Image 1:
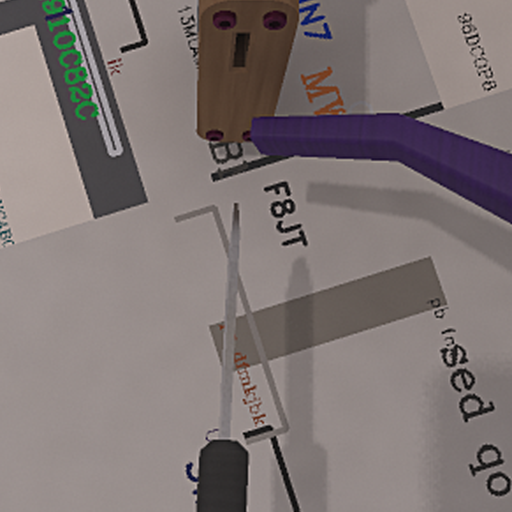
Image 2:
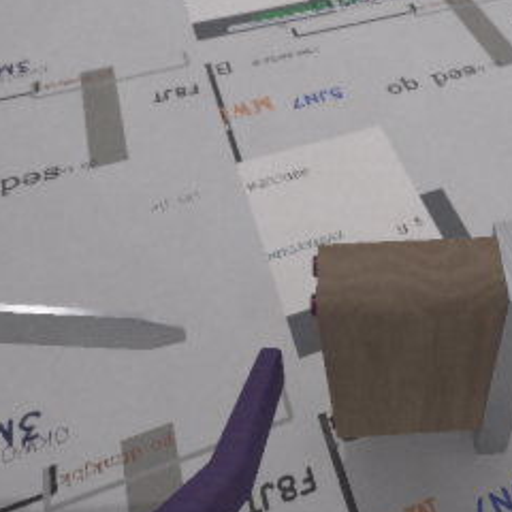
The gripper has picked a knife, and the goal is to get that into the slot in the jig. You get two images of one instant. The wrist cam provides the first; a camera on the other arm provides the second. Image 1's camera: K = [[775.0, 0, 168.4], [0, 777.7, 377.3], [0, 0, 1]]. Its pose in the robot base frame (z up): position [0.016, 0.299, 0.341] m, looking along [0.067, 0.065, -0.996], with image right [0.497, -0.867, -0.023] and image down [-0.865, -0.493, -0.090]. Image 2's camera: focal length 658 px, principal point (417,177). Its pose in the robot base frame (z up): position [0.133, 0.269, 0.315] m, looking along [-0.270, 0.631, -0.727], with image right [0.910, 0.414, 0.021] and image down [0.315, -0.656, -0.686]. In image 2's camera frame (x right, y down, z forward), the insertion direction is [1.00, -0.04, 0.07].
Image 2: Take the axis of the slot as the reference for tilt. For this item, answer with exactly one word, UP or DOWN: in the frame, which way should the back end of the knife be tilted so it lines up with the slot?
DOWN

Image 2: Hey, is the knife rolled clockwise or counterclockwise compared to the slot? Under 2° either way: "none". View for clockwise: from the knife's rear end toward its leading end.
none

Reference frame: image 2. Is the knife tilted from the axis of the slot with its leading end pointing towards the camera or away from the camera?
Away

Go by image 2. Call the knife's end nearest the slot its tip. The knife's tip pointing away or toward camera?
away

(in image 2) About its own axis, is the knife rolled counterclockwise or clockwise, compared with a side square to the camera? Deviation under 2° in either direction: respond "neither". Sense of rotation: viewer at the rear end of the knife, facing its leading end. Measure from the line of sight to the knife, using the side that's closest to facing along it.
Counterclockwise

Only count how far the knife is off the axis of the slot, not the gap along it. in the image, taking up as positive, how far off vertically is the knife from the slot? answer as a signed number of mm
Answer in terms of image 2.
-1.7 mm

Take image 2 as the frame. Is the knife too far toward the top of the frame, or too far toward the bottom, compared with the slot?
Too far toward the bottom

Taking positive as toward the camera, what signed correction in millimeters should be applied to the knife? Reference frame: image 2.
+3.7 mm

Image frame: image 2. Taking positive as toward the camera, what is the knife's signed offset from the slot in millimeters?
-3.7 mm

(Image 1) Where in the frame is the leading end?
(235,208)

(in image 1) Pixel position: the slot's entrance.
(241,53)

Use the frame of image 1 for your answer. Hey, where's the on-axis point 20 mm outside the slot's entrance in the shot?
(239,153)

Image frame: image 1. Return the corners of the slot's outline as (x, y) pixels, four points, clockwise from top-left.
(236,35), (250,35), (245,71), (232,70)

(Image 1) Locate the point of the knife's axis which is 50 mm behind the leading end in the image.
(222,460)

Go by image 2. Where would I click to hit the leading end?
(184,333)

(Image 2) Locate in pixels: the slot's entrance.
(324,317)

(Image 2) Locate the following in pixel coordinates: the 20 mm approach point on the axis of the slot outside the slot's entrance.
(227,322)

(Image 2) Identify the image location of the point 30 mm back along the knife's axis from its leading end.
(33,325)

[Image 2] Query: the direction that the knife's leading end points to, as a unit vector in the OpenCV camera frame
[0.99, 0.08, 0.13]

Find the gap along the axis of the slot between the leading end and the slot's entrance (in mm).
29.6 mm

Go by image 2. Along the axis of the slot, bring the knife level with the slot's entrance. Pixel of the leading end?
(326,326)

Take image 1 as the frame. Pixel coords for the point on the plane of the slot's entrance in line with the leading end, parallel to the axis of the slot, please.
(237,64)

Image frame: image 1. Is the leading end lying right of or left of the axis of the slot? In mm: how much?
Left, 0.7 mm
